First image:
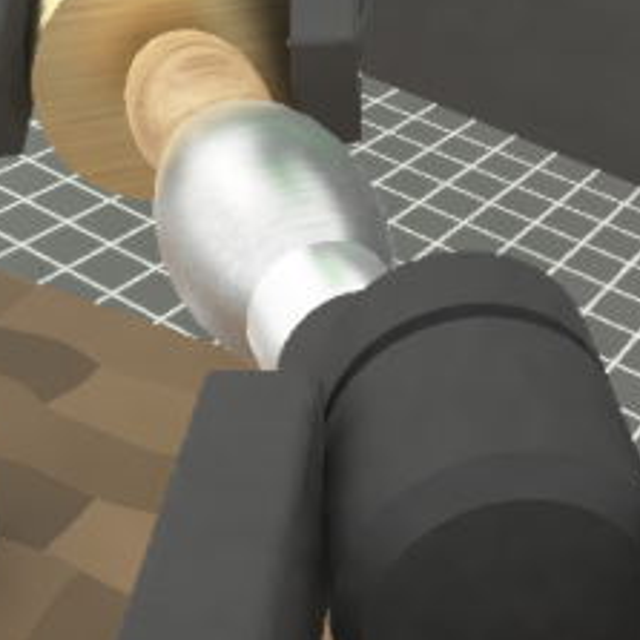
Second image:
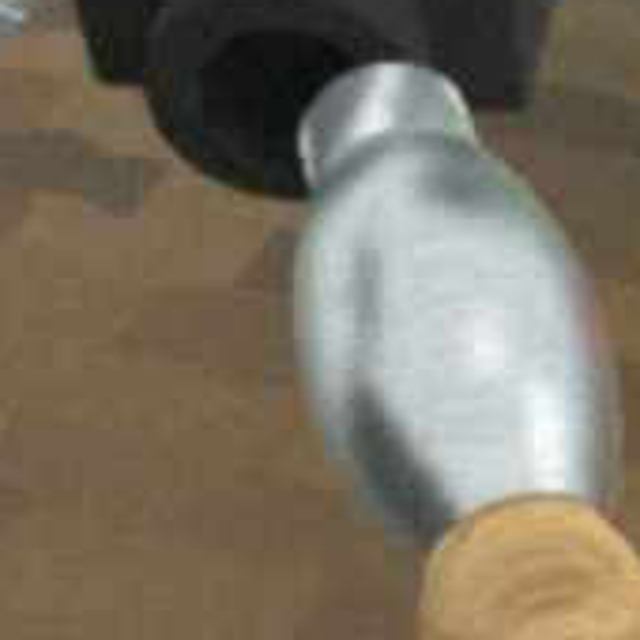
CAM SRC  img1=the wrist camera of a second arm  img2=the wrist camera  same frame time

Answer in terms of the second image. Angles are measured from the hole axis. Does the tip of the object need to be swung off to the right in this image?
Yes.
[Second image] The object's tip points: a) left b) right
a
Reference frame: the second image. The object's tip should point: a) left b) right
b
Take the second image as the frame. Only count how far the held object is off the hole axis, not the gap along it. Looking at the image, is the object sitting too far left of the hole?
No
